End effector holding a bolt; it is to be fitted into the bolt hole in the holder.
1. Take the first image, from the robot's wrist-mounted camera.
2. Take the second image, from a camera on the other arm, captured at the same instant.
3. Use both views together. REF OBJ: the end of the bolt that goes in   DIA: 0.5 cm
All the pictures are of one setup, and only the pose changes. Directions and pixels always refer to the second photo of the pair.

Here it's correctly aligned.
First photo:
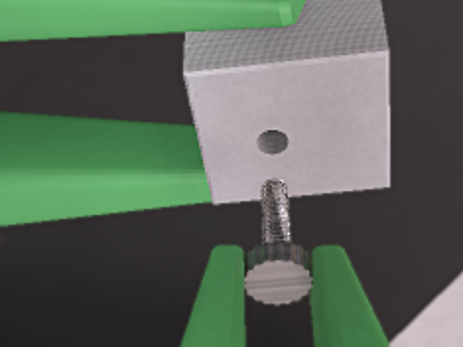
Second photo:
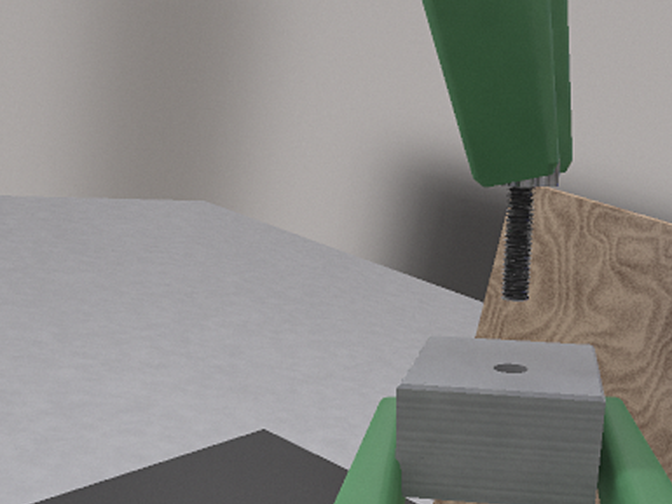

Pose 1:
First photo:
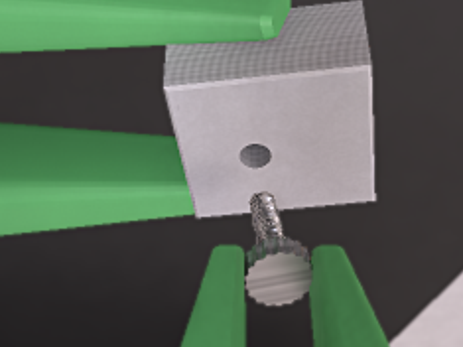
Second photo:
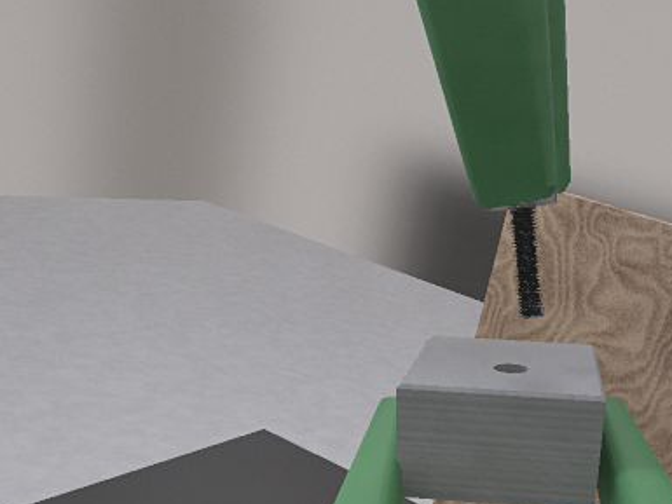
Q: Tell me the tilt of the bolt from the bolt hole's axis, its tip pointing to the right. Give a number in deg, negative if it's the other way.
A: 8.6
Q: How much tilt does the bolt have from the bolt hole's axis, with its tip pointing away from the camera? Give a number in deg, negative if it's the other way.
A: -7.7
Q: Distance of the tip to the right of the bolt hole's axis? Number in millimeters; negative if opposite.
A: 3
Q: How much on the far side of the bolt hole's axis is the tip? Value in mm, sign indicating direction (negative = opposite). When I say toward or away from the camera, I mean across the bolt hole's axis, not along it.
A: 1
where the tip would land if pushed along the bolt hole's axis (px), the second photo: (527, 368)

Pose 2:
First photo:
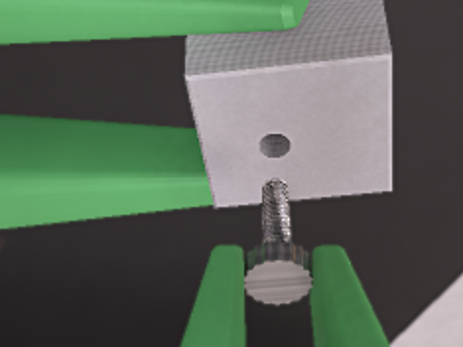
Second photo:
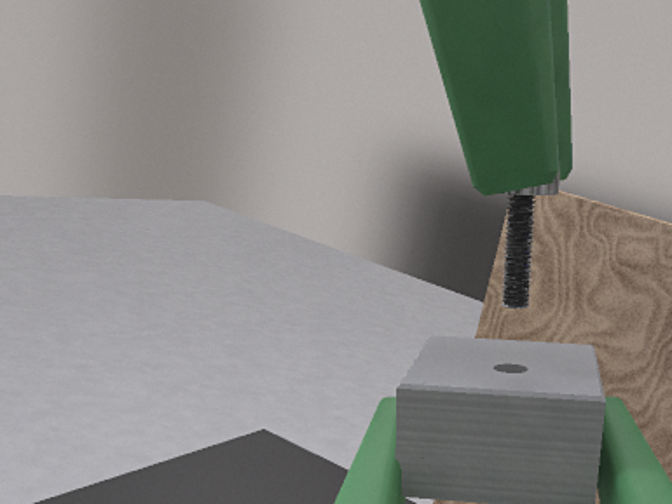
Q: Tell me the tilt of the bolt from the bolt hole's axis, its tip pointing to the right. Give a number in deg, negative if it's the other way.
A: 0.1
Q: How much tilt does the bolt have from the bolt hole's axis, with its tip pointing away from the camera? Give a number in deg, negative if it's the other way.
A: 0.4
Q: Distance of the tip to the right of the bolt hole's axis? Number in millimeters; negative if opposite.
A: 0
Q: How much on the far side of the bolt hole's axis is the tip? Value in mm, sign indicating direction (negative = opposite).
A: 0
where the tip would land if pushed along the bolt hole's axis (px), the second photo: (511, 368)
